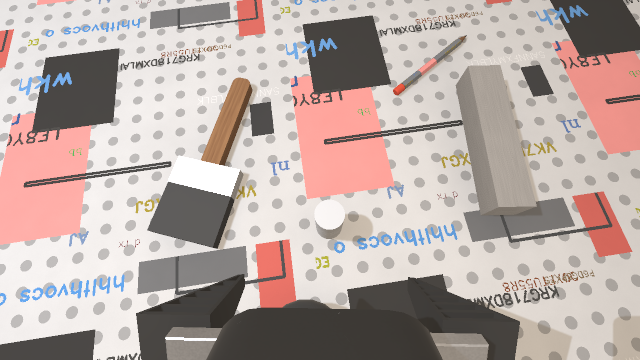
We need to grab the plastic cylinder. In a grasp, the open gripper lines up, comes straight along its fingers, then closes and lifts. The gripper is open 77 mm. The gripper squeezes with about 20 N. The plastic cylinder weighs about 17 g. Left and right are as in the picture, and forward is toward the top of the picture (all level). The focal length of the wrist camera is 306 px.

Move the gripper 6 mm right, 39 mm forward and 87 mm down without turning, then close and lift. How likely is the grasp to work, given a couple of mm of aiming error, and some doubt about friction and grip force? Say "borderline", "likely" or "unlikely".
unlikely

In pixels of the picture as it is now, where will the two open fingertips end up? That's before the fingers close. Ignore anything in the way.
(284, 230) and (382, 232)

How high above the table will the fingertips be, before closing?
30 mm

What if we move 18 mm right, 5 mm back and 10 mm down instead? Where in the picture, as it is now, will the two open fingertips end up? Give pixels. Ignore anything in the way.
(285, 291) and (440, 294)

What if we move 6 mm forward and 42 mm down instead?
(262, 271) and (389, 273)
